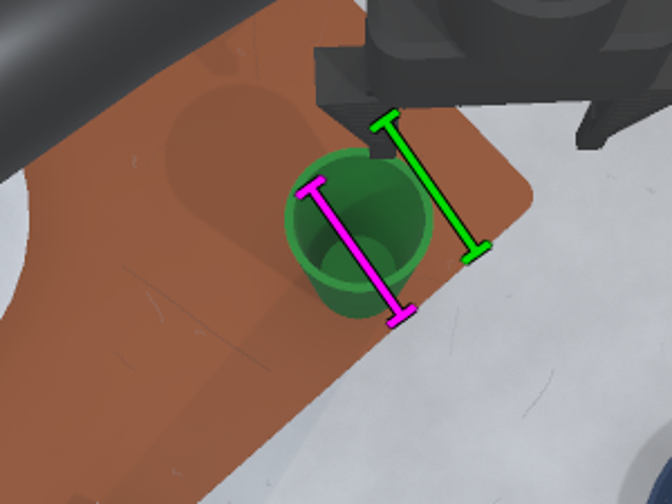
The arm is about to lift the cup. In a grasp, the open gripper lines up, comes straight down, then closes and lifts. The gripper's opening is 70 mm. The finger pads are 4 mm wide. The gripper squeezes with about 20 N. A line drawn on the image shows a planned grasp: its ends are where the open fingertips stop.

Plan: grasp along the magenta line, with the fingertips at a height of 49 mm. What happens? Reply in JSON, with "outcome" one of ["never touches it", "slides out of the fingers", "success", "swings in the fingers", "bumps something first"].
{"outcome": "success"}
